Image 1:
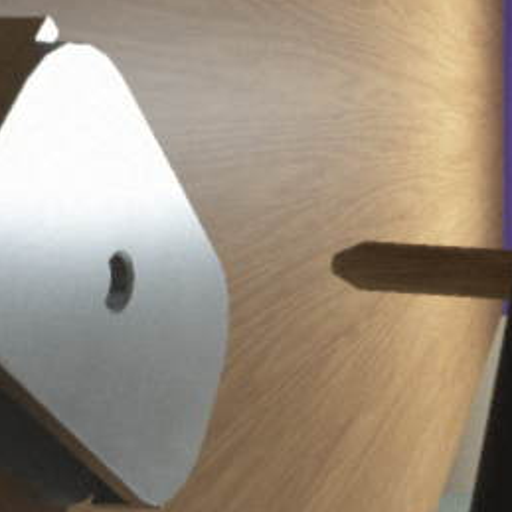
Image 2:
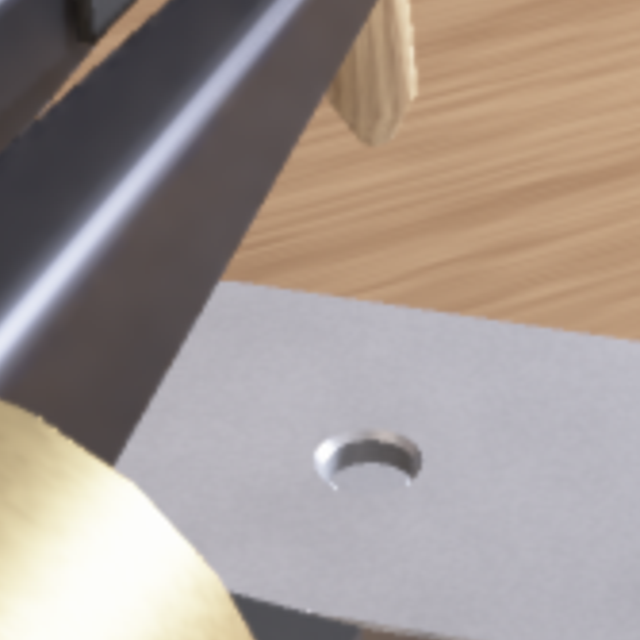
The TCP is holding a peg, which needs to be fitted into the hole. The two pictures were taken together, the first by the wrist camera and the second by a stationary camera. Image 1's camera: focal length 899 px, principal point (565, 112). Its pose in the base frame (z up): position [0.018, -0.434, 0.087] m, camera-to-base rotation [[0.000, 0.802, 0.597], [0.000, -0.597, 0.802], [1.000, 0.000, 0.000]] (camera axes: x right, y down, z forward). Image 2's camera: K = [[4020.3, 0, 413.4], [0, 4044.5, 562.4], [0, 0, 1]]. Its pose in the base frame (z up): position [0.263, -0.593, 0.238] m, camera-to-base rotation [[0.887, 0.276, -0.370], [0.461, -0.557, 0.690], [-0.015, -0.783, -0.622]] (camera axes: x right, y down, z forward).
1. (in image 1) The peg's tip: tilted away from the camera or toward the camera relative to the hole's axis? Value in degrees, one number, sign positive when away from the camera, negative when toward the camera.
4
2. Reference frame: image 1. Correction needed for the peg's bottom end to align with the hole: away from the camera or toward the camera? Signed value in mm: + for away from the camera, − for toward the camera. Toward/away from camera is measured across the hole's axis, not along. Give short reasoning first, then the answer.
Image 1: tip at (334, 263), hole at (119, 281)
Image 2: tip at (375, 134), hole at (368, 461)
Let g be the gap along the axis, d the offset away from image 1's camera, and s the offset downward in image 1
s ≈ -2.8 mm
In image 1 it looks 30.2 mm out along the axis: 0.9 g + 0.44 d = 30.2
In image 2 it looks 1.4 mm across the axis (right is positive): 0.97 d + 0.25 s = 1.4
Solving: g = 32.5 mm, d = 2.2 mm
Final answer: -2.2
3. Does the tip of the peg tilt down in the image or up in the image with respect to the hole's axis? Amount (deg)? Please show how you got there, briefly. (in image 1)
Tip at (334, 263)
20 mm back along its center line: (460, 271)
If it were straight, that would be at (462, 263)
The difference has a component of 8.0 px down in the image
At about 6.49 px/mm, that's 8.0 / 6.49 = 1.2 mm
Its tail end leans asin(1.2 / 20) = 3° that way, so its tip points up in the image
Final answer: up, 3°
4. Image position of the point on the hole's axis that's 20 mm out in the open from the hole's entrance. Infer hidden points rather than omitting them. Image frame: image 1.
(248, 281)
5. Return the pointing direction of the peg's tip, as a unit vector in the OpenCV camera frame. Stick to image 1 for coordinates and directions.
[-1.00, -0.05, 0.09]
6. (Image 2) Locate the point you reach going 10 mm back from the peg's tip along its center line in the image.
(366, 39)
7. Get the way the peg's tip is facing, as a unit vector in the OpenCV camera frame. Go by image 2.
[0.07, 0.73, 0.68]
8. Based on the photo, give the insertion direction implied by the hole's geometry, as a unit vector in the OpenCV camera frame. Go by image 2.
[0.02, 0.78, 0.62]
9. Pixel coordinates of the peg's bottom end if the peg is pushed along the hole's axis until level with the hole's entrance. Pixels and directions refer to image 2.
(383, 439)
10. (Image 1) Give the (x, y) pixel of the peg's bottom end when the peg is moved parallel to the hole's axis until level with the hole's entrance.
(127, 263)
